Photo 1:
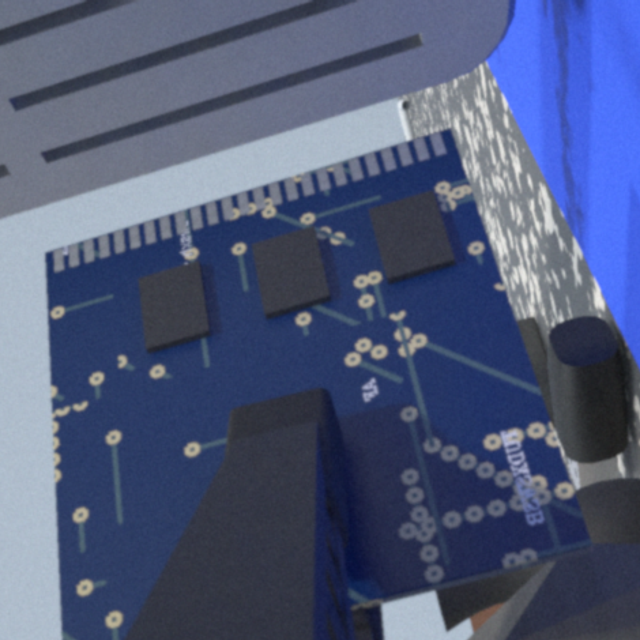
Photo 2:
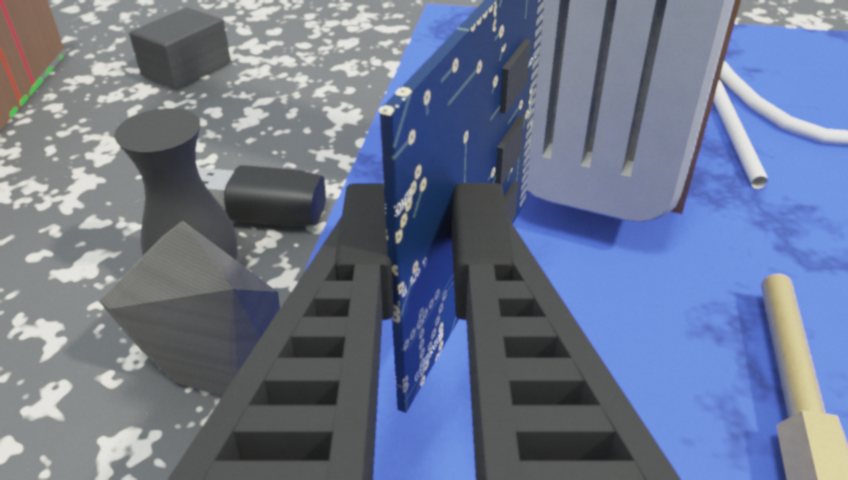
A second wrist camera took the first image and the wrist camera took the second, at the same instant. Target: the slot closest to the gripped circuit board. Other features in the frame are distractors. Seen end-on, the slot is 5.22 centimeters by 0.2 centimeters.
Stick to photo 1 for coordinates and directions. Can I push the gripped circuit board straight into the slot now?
Yes. It's lined up and straight, so slide it straight in.
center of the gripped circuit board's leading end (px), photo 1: (243, 195)
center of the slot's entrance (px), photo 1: (227, 100)
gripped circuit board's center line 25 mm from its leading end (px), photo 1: (272, 354)
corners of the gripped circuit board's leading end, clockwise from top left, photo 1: (49, 249), (445, 128), (446, 138), (55, 258)
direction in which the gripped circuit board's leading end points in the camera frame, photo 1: [-0.16, -0.86, 0.49]
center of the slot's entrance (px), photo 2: (559, 47)
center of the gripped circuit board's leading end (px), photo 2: (532, 87)
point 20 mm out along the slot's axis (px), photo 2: (528, 92)
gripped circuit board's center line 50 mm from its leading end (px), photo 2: (417, 255)
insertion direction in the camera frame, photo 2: [0.41, -0.59, 0.70]
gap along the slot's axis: 18 mm
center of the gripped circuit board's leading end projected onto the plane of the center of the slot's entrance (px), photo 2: (559, 47)
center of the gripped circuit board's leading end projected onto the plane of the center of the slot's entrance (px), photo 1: (227, 99)

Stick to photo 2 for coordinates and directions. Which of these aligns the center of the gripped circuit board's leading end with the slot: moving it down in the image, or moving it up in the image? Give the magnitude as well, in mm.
0 mm
